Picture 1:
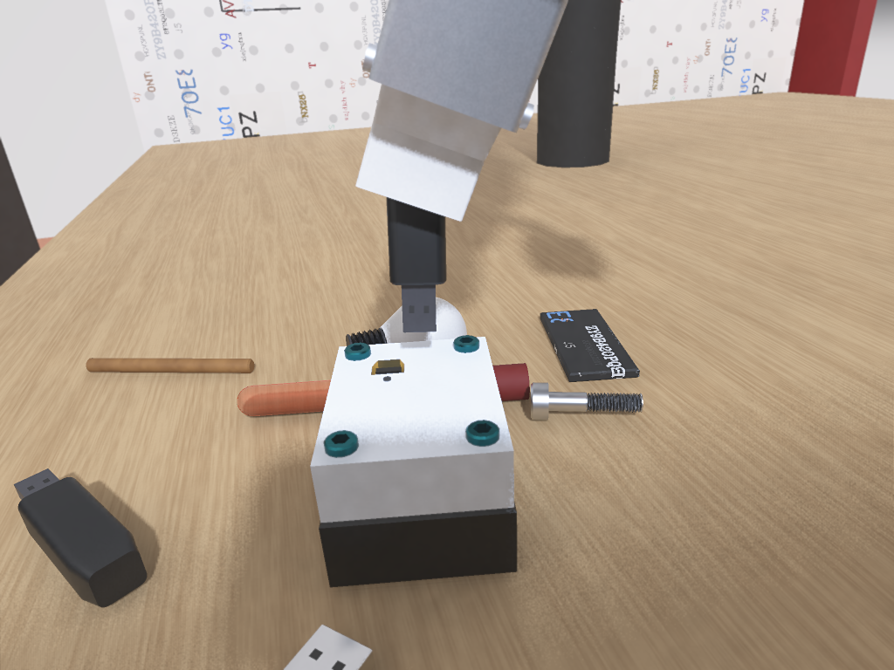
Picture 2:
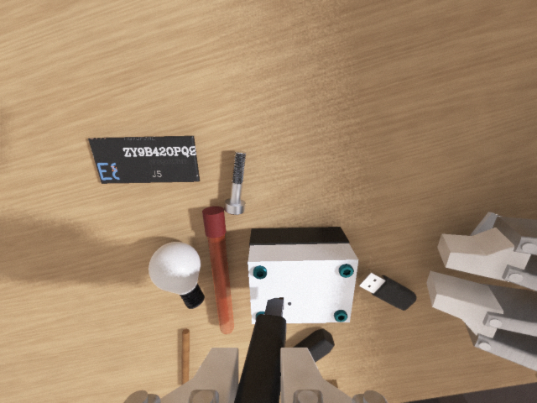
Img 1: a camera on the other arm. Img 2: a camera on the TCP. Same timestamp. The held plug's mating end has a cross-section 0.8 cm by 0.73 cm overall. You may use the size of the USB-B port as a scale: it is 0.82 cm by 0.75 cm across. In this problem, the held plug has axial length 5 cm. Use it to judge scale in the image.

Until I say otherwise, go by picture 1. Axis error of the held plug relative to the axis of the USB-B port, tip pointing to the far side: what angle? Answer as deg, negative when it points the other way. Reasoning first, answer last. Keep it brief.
If it were straight, the held plug would be seen about 65° from end-on
It's seen about 74° from end-on
Its back end leans 74 - 65 = 9° to the far side, so its tip points to the near side
So: -9
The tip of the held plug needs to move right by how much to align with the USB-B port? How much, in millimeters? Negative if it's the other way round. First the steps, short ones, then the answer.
Tip at [420, 328], USB-B port at [388, 366]
Gap along the axis ≈ 9.5 mm
Pushed straight in, it lands at [422, 362]
Its miss has a component of 34.8 px right
Scale that way ≈ 3.99 px/mm
Offset = 34.8 / 3.99 = 8.7 mm
So: -8.7
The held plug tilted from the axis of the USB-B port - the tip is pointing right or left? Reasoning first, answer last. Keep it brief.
Tip at [420, 328]
20 mm back along its center line: [417, 247]
If it were straight, that would be at [413, 250]
The difference has a component of 4.6 px right
At about 4.28 px/mm, that's 4.6 / 4.28 = 1.1 mm
Its back end leans asin(1.1 / 20) = 3° that way, so its tip points left
So: Left
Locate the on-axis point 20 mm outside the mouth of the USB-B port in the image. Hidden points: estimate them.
[380, 292]
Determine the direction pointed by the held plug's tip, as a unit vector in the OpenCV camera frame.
[0.01, 0.96, 0.28]
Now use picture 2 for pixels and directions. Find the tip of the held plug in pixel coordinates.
[275, 305]
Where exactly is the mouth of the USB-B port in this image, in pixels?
[276, 303]
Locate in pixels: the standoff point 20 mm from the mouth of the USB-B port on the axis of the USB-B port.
[278, 339]
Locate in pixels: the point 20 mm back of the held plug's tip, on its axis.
[268, 344]
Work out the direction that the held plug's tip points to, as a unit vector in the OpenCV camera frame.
[0.16, -0.33, 0.93]
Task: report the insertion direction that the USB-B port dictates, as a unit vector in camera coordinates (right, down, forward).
[0.00, -0.37, 0.93]
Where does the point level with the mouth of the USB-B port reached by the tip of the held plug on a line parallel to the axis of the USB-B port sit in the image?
[274, 290]
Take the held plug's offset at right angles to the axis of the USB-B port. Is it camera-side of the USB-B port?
Yes.
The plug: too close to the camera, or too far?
Too close
